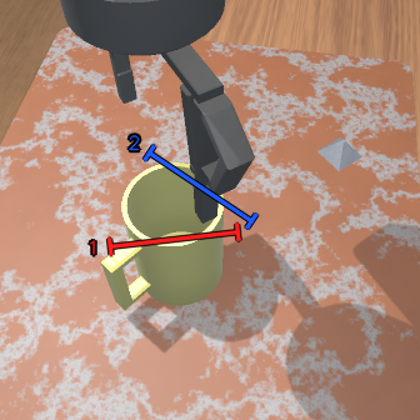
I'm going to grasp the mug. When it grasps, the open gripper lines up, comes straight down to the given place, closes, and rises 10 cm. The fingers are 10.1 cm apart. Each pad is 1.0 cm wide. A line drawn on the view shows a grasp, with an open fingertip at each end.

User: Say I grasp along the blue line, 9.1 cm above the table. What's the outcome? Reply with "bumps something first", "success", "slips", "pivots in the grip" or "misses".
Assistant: slips
